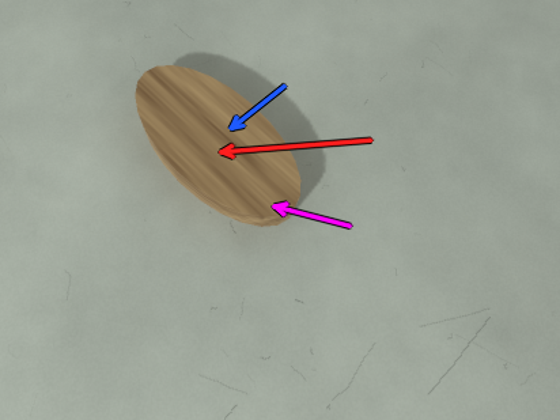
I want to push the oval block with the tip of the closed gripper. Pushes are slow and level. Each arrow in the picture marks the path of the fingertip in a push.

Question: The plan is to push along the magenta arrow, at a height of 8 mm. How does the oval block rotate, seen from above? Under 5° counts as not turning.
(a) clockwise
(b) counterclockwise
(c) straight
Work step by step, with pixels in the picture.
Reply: The push goes from (349, 225) to (274, 206).
In the picture, it goes mostly left.
The center of mass is at (215, 143).
The push's line passes below the center of mass.
Pushing left, below the center of mass, turns it clockwise.
Answer: a
